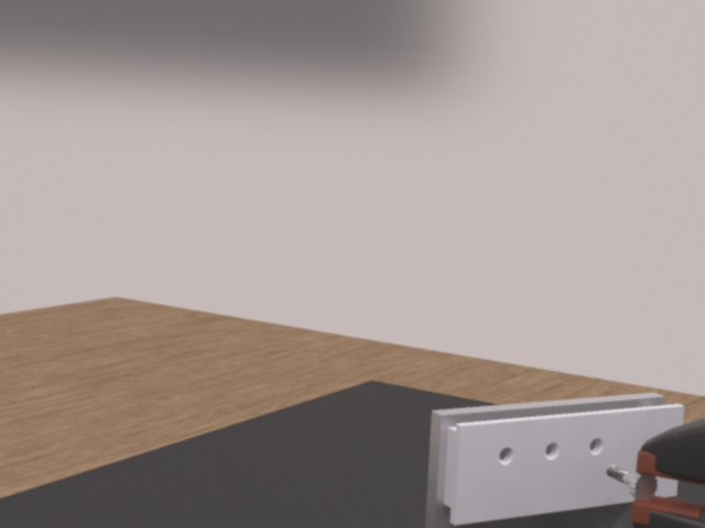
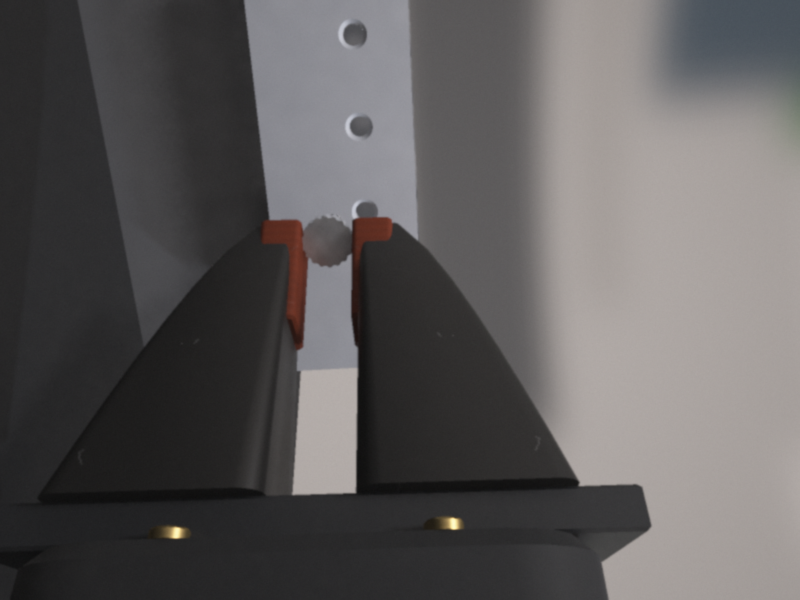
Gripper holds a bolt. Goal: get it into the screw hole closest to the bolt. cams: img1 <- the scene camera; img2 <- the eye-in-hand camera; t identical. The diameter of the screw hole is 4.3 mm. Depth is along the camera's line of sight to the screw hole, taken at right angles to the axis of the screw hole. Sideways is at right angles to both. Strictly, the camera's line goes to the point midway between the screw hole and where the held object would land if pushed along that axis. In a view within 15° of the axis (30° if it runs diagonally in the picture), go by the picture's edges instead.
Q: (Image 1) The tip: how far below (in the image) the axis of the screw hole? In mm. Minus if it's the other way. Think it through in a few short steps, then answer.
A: Tip at (610, 470), screw hole at (596, 446)
Gap along the axis ≈ 7.3 mm
Pushed straight in, it lands at (596, 464)
Its miss has a component of 16.0 px toward the bottom of the picture
Scale that way ≈ 2.96 px/mm
Offset = 16.0 / 2.96 = 5.4 mm
Answer: 5.4

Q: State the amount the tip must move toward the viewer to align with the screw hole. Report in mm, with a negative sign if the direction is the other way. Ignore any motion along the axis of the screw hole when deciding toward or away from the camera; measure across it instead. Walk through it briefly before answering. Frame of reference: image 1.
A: Tip at (610, 470), screw hole at (596, 446)
Gap along the axis ≈ 7.3 mm
Pushed straight in, it lands at (596, 464)
Its miss has a component of 7.1 px away from the viewer
Scale that way ≈ 2.27 px/mm
Offset = 7.1 / 2.27 = 3.1 mm
Answer: 3.1
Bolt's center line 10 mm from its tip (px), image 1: (629, 479)
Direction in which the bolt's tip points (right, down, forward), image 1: [-0.44, -0.14, 0.89]
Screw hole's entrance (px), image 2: (364, 212)
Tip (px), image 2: (334, 223)
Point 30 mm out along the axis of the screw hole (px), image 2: (360, 242)
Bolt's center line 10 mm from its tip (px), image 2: (330, 233)
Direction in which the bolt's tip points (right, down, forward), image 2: [-0.02, -0.31, 0.95]
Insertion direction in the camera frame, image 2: [-0.02, -0.31, 0.95]
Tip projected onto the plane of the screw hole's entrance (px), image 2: (337, 216)

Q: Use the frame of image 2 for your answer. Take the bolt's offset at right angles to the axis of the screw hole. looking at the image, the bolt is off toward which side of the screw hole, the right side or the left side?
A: the left side

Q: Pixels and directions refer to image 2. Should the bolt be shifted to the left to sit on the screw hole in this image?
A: No
